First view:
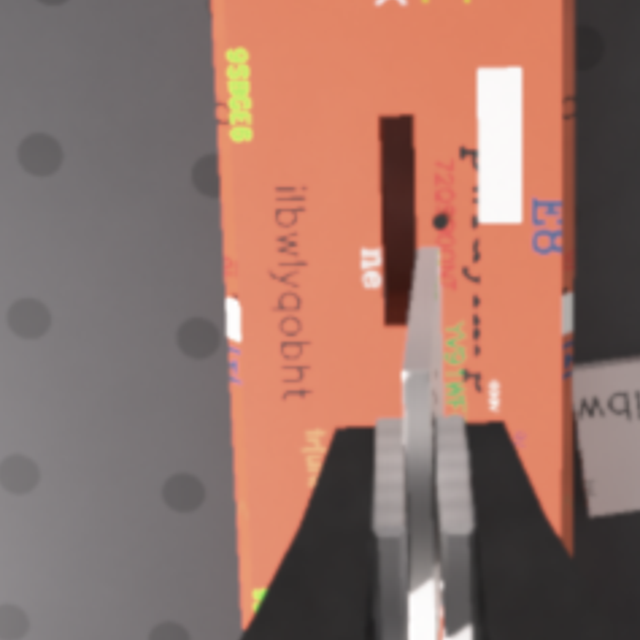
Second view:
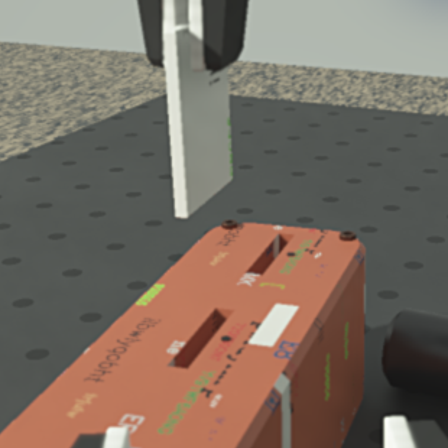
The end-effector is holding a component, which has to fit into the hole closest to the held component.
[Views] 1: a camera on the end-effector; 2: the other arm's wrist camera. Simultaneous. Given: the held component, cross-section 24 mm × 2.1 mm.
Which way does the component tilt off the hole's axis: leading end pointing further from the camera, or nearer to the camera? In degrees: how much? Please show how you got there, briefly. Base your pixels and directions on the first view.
If it were straight, the component would be seen about 23° from end-on
It's seen about 21° from end-on
Its tail end leans 23 - 21 = 2° nearer to the camera, so its leading end points further from the camera
=> further, 2°

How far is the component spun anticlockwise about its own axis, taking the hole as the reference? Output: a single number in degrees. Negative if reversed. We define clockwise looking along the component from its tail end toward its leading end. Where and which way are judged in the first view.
1

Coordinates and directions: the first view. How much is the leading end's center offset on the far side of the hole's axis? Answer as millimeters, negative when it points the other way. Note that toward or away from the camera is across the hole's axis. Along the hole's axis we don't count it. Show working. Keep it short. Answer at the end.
The first view: leading end at [432, 364], hole at [398, 222]
The second view: leading end at [206, 197], hole at [202, 336]
Let g be the gap along the axis, d the offset away from the first view's camera, and s the offset to the right in the first view
s ≈ 4.2 mm
In the first view it looks 13.6 mm out along the axis: 0.3 g + 0.95 d - 0.04 s = 13.6
In the second view it looks 25.1 mm out along the axis: 0.89 g - 0.41 d - 0.2 s = 25.1
Solving: g = 31.3 mm, d = 4.6 mm
=> 4.6

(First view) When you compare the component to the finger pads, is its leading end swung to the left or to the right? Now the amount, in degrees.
right, 3°
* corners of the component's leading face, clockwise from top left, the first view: [418, 246], [439, 246], [446, 478], [425, 478]
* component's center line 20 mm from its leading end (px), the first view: [425, 451]
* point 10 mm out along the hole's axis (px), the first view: [396, 248]
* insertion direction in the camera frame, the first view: [-0.01, -0.21, 0.98]
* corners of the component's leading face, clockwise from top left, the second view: [175, 217], [222, 179], [232, 179], [187, 218]
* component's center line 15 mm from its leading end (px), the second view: [201, 117]
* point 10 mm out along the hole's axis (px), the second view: [200, 290]
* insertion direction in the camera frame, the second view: [0.02, 0.94, 0.33]
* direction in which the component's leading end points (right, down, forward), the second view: [0.04, 0.95, 0.30]
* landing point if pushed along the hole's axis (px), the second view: [212, 350]
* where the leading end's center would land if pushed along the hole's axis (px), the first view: [432, 261]

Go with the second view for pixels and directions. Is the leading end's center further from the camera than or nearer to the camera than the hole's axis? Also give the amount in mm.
nearer, 6.0 mm

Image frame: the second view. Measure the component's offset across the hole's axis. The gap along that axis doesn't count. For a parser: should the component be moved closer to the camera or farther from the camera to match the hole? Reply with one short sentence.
It should be moved farther from the camera.

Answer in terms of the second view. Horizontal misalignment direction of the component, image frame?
right
